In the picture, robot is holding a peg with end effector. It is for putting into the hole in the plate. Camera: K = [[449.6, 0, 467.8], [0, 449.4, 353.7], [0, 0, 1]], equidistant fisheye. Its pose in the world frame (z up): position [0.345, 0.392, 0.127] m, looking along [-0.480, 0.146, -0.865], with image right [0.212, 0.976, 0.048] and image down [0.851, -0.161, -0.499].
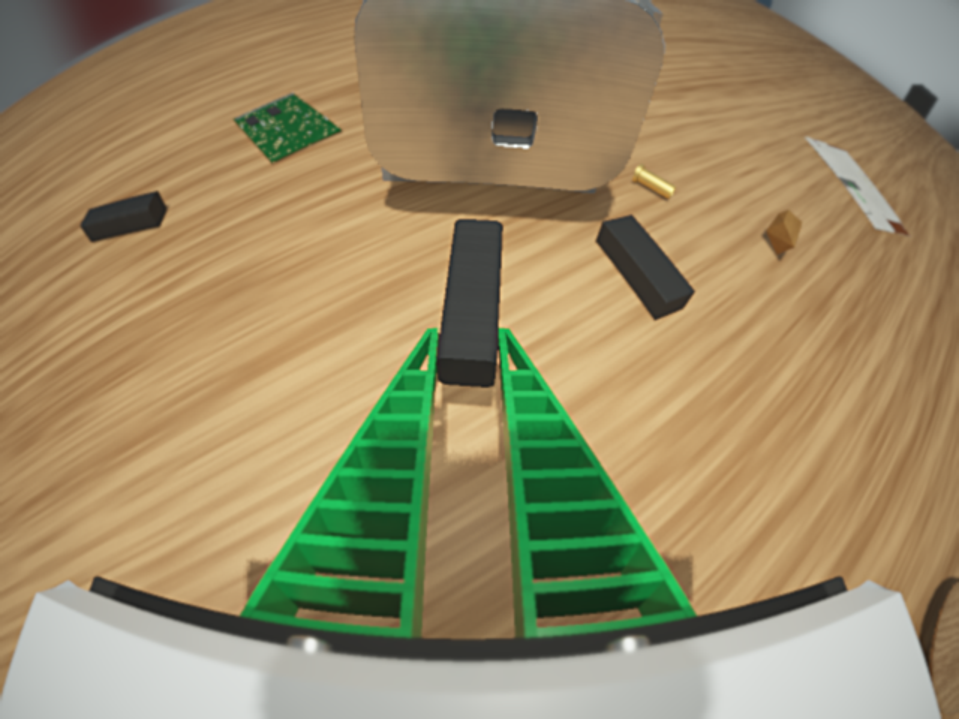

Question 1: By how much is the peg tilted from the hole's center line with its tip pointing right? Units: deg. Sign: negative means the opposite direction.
3
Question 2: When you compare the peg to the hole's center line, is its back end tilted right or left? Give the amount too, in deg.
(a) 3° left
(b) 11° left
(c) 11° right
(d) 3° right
a
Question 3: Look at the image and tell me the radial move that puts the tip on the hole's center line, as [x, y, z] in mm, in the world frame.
[2.5, 10.6, 16.1]
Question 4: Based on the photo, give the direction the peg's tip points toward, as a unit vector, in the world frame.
[-0.96, 0.29, 0.01]
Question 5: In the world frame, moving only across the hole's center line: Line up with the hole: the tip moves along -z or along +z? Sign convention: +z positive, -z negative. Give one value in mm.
16.1
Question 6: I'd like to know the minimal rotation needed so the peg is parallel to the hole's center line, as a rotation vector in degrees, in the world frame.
[0, 0, 3]
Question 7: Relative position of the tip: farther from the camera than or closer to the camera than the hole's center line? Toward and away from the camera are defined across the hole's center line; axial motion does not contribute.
Farther
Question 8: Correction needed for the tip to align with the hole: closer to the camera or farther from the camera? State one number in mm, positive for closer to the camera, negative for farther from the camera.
14.6
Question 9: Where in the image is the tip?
[478, 236]
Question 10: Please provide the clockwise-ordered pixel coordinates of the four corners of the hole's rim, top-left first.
[494, 108], [539, 112], [533, 147], [491, 144]
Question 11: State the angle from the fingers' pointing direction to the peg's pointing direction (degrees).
22
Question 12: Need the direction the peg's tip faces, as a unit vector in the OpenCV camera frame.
[0.08, -0.86, 0.50]
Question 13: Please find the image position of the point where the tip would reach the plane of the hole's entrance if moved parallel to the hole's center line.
[478, 164]
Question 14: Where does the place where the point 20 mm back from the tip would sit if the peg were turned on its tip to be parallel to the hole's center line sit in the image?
[478, 288]
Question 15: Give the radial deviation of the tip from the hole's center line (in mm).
19.5
